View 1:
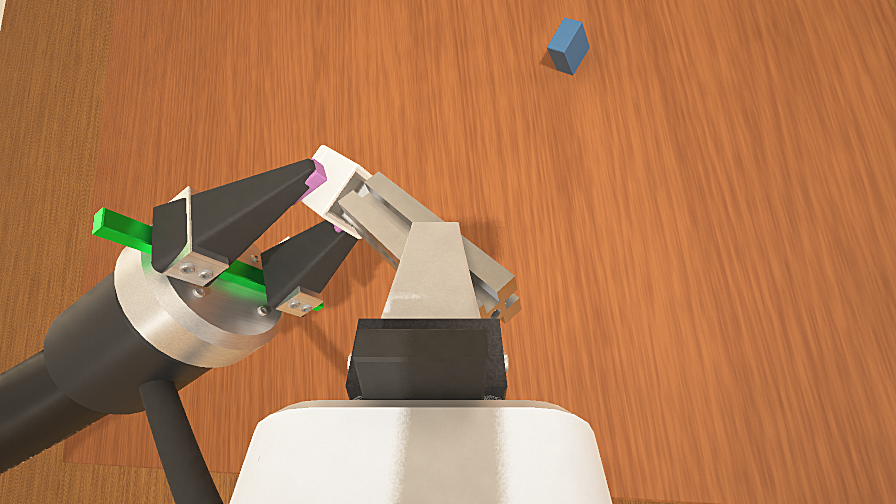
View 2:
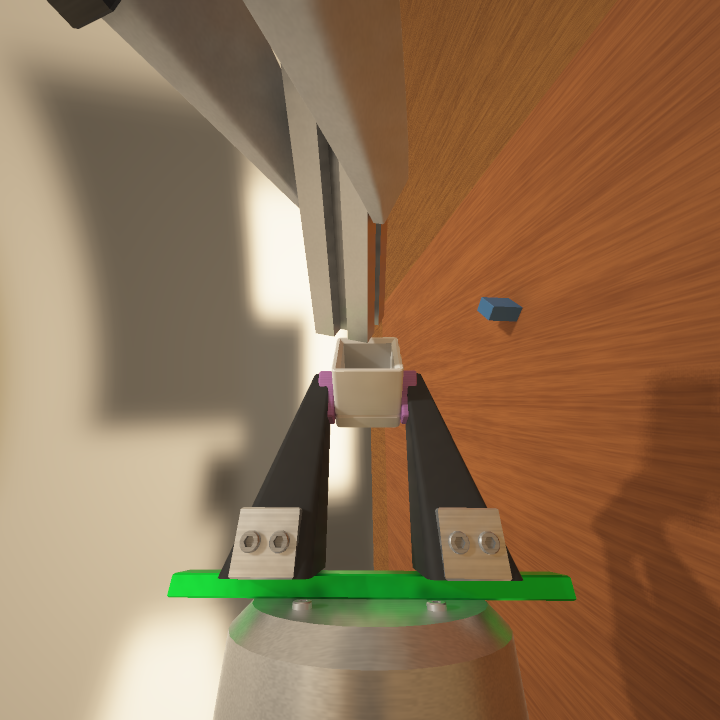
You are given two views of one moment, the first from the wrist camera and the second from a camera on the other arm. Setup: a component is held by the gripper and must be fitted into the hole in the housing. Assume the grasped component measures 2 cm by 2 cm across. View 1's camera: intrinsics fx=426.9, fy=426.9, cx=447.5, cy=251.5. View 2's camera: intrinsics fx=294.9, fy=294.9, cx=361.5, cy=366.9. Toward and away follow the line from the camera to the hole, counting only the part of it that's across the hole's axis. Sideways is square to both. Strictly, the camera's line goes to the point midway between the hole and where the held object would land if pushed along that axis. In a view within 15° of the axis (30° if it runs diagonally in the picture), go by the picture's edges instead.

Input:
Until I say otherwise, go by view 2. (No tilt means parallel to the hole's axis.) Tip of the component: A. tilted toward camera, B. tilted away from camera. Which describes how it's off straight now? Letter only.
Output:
B
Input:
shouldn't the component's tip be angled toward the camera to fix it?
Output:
yes
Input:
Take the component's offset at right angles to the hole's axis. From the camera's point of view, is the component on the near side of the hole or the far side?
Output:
The far side.
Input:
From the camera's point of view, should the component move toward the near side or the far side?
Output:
Toward the near side.
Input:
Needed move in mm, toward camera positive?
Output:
2.2 mm
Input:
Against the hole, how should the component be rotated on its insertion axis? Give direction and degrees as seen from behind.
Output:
Anticlockwise 19°
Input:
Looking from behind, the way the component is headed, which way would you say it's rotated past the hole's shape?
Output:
Clockwise.
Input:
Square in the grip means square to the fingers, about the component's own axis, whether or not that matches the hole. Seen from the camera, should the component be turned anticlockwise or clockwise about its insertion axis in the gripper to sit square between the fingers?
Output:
Clockwise
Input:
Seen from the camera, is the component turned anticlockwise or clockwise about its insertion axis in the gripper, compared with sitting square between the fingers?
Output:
Anticlockwise
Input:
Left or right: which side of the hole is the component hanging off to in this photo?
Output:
left
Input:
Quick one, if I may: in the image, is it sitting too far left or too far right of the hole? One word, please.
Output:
left
